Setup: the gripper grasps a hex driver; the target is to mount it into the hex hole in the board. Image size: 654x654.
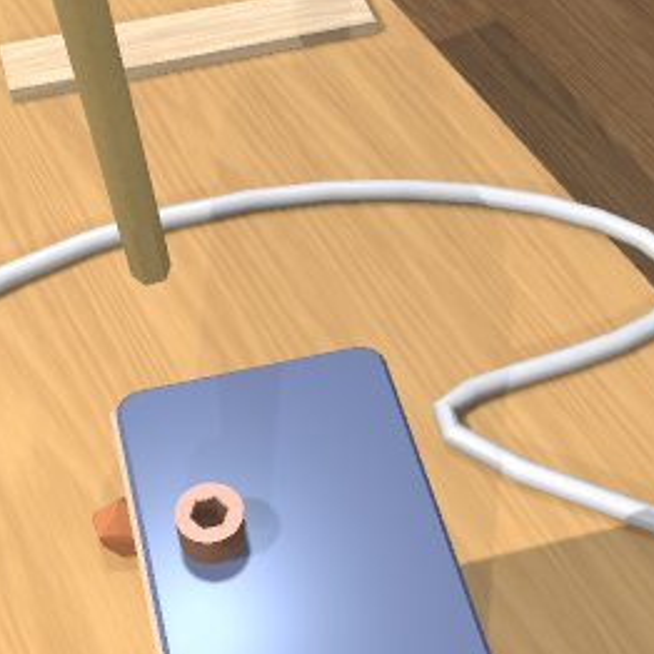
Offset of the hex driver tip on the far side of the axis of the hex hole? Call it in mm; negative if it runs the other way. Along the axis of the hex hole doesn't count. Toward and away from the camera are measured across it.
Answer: -0.1

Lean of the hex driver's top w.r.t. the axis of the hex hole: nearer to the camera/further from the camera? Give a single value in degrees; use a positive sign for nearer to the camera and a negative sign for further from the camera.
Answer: +4

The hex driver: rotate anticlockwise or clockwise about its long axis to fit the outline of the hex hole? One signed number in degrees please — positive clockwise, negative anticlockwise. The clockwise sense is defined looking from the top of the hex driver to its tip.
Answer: +3

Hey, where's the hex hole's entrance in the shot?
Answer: [209, 512]

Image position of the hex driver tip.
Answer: [151, 271]

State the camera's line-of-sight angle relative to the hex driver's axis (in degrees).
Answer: 39°

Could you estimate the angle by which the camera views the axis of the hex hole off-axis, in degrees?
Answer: 31°

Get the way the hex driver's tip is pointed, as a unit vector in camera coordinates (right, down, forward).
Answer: [0.01, 0.53, 0.85]

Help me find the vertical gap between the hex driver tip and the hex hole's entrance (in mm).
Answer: 54.4 mm

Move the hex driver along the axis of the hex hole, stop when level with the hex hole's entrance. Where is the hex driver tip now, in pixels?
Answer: [192, 515]
